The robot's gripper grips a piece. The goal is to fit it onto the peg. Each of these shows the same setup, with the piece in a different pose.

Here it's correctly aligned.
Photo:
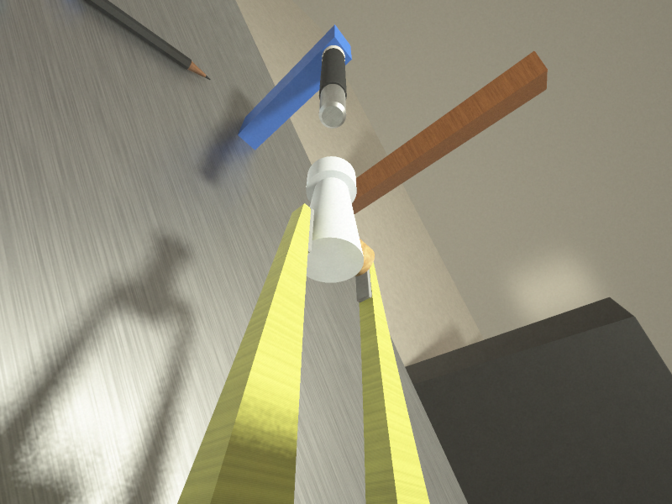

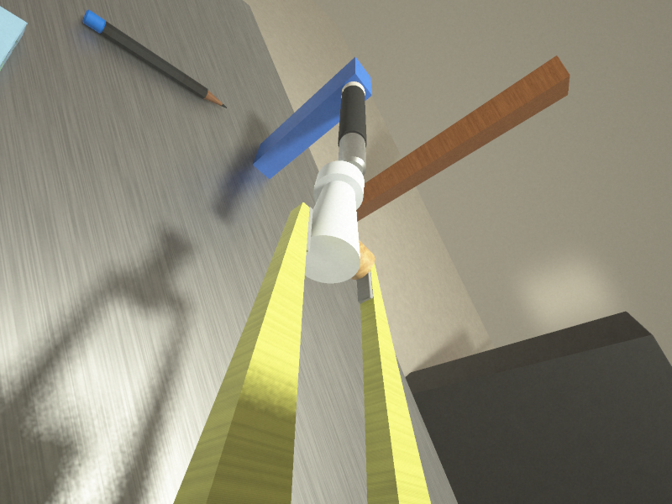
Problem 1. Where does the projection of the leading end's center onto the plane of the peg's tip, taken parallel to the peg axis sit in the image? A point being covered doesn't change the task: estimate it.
(342, 144)

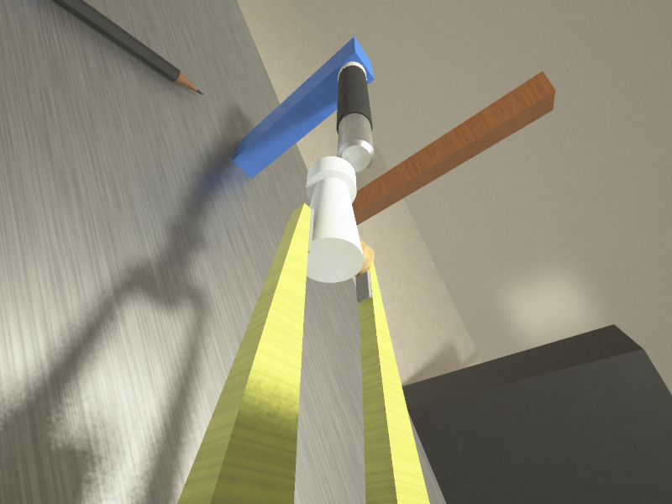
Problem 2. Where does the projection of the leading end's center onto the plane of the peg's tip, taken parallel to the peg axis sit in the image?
(331, 177)

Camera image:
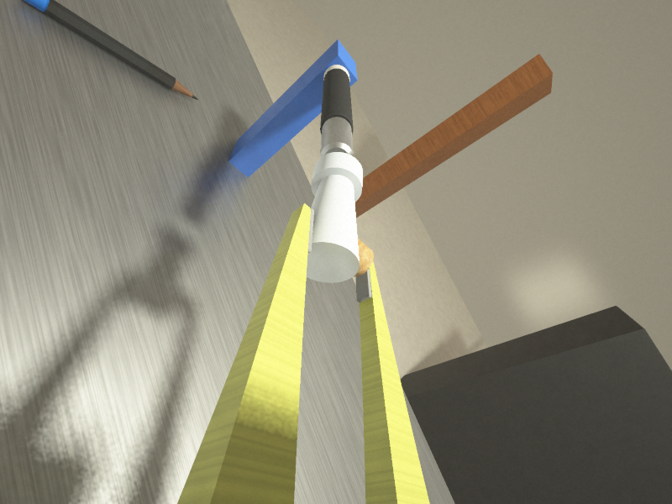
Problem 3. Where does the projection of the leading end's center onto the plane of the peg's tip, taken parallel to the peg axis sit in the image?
(338, 155)

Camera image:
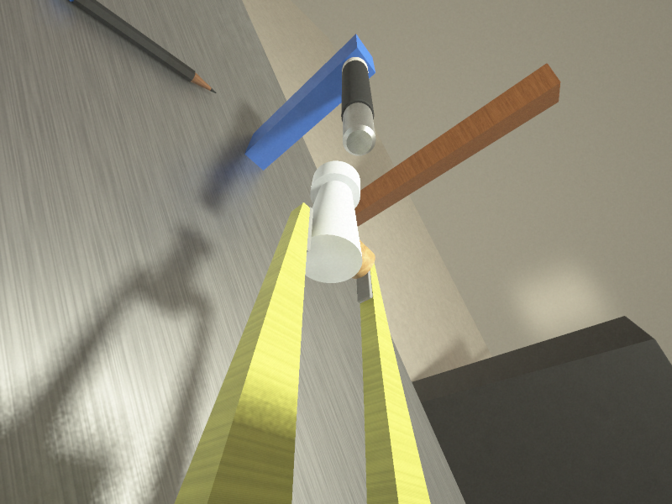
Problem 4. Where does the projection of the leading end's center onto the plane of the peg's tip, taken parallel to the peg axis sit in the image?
(337, 158)

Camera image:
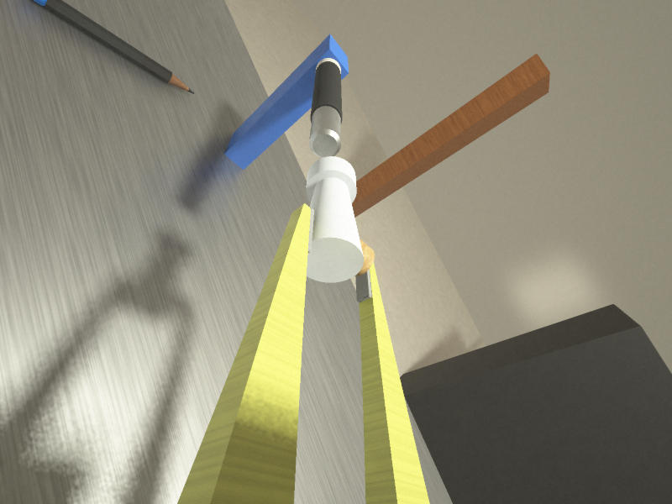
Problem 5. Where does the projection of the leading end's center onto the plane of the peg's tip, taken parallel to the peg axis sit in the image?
(331, 149)

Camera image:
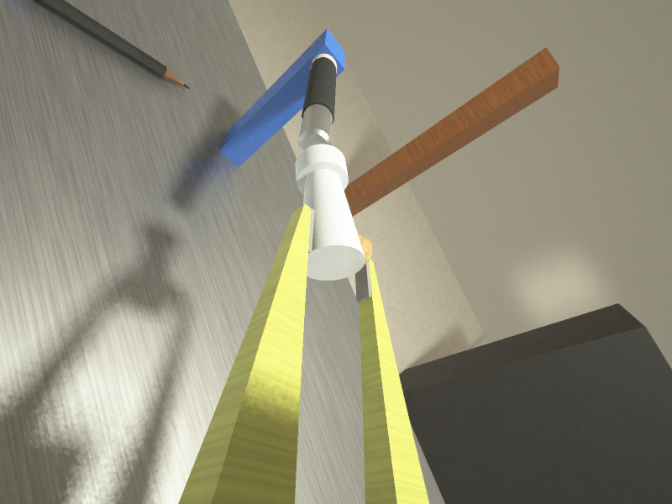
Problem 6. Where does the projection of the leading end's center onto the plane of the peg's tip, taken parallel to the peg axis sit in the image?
(322, 138)

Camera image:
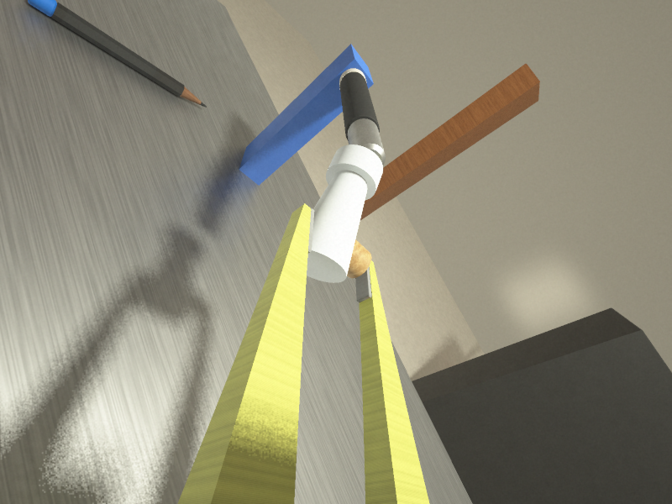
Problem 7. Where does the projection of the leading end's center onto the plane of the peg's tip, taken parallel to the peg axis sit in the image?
(356, 152)
